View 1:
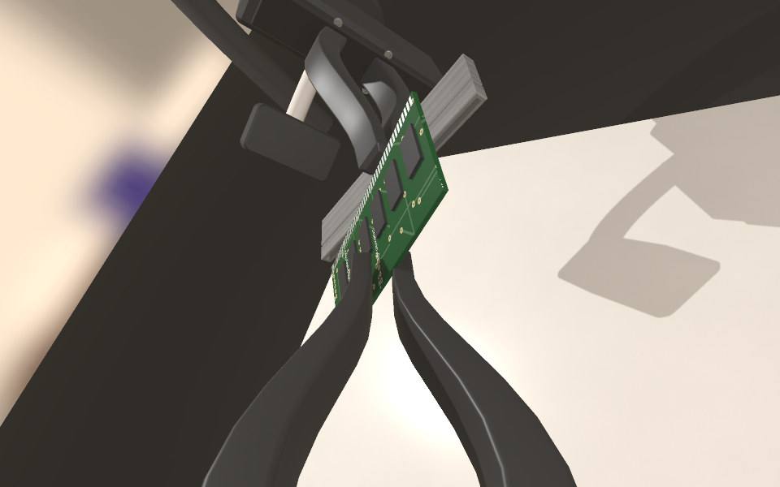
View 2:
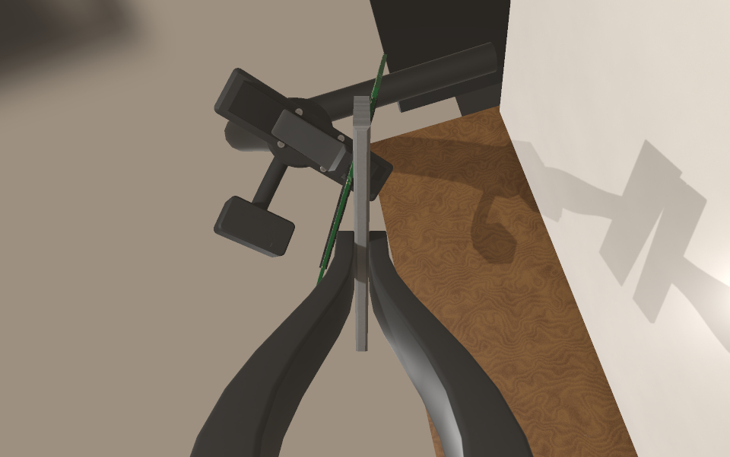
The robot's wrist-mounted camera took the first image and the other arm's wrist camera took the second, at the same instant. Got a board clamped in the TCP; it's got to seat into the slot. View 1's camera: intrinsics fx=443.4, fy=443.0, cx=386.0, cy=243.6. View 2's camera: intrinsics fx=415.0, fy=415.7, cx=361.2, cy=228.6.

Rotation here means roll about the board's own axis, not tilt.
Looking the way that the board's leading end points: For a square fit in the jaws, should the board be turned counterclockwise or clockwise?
Counterclockwise
